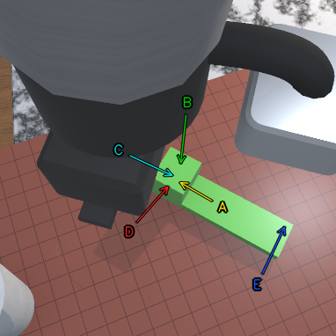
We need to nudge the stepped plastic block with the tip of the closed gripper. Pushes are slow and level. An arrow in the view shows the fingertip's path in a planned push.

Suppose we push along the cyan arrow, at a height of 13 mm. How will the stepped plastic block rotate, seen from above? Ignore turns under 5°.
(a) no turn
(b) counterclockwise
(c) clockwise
a
